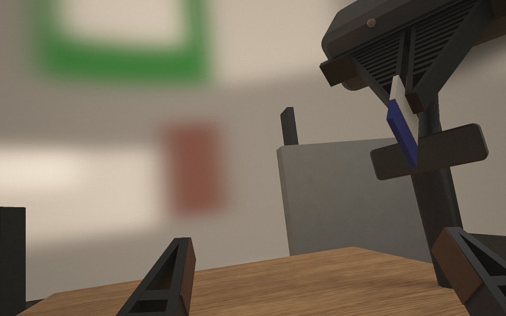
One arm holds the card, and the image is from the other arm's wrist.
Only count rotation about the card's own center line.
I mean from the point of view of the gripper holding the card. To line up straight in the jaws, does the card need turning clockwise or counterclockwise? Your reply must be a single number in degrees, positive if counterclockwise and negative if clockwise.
0
